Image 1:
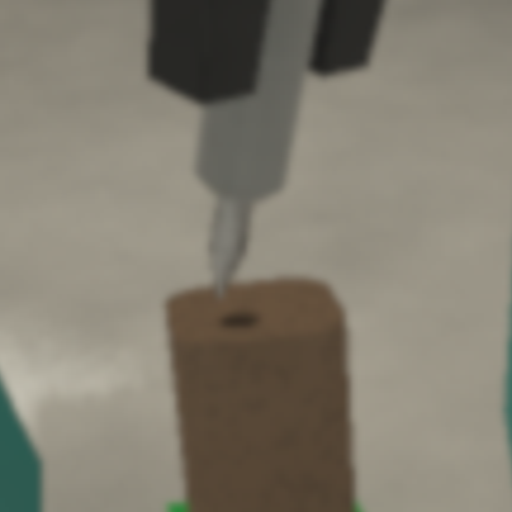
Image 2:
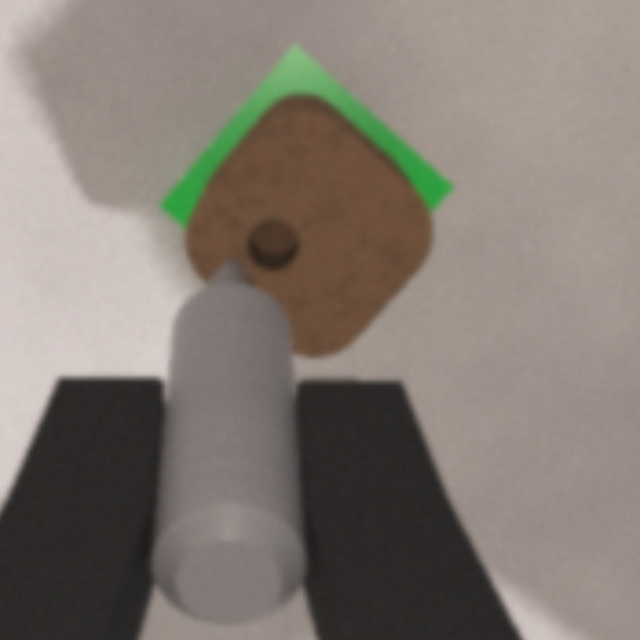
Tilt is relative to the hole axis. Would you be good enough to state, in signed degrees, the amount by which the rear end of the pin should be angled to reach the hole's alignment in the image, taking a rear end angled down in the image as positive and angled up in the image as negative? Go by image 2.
-16°
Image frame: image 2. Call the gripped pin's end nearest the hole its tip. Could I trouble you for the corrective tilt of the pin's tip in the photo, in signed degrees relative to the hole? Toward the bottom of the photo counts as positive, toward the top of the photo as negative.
+16°
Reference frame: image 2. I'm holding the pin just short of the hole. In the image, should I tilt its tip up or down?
Down
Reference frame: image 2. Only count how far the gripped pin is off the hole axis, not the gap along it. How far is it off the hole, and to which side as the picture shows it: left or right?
5 mm to the left
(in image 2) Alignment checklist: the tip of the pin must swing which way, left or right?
right
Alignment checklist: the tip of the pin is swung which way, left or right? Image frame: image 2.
left
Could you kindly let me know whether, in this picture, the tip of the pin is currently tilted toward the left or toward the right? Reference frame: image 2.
The tip is tilted toward the left.
